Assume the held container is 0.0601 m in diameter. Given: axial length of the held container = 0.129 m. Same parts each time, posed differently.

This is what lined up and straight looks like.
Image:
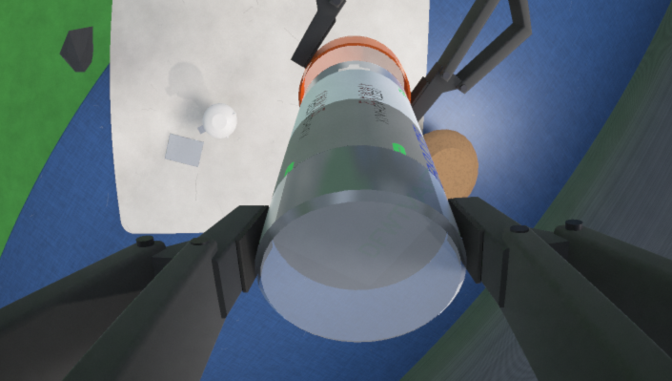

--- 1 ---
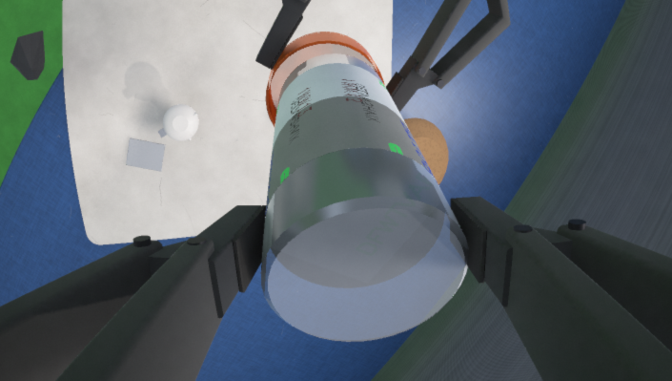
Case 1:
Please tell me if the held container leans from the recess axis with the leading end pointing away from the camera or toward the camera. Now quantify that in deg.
0.0°
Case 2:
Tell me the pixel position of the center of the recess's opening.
[326, 100]
